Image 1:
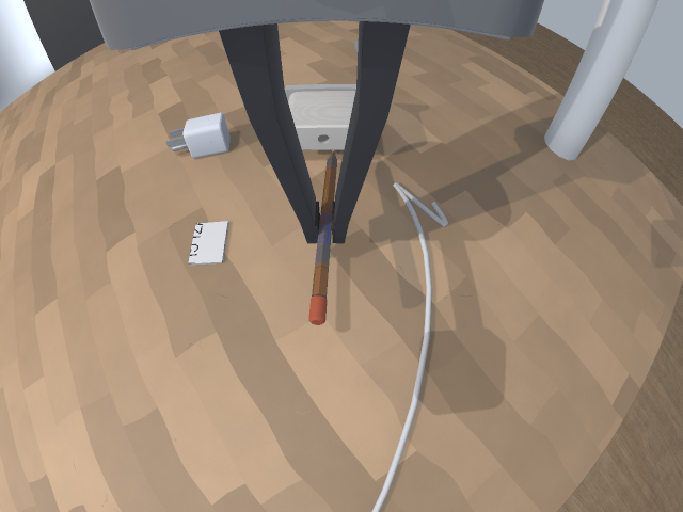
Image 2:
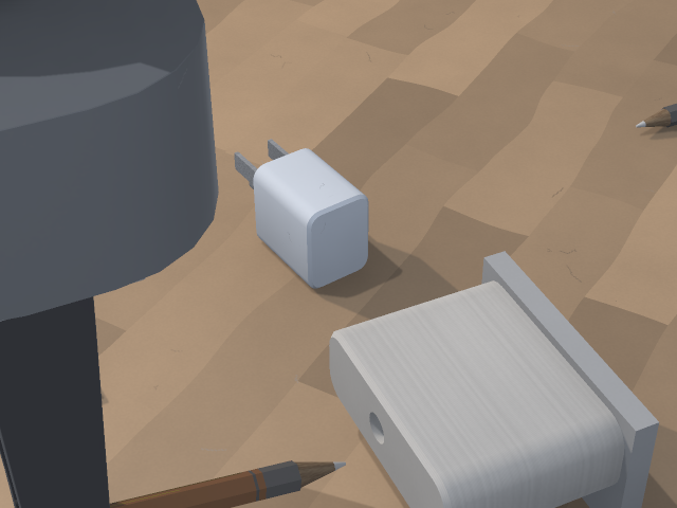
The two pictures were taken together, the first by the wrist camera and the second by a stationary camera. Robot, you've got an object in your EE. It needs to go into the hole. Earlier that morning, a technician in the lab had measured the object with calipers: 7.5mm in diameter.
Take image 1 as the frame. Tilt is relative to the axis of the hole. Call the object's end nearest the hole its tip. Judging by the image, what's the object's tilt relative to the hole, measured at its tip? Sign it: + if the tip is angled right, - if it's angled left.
3°
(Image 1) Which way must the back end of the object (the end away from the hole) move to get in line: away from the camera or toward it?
Away from the camera
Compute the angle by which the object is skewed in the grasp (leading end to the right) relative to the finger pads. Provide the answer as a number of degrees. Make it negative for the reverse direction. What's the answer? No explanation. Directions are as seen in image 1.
3
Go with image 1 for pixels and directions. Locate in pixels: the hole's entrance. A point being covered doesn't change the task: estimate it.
[323, 139]
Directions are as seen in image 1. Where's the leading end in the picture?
[333, 150]
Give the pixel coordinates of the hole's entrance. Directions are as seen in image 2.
[376, 428]
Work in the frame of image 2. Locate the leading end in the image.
[345, 463]
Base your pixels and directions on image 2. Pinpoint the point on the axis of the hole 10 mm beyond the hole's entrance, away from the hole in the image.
[340, 440]
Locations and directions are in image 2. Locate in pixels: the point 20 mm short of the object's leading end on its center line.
[267, 482]
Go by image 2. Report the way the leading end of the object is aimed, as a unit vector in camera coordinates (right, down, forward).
[0.92, -0.17, 0.35]
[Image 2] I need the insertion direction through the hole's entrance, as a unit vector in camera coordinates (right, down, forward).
[0.91, -0.27, 0.32]
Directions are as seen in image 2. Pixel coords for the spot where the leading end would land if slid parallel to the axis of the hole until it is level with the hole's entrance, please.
[389, 447]
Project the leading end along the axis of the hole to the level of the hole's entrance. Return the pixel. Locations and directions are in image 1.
[333, 139]
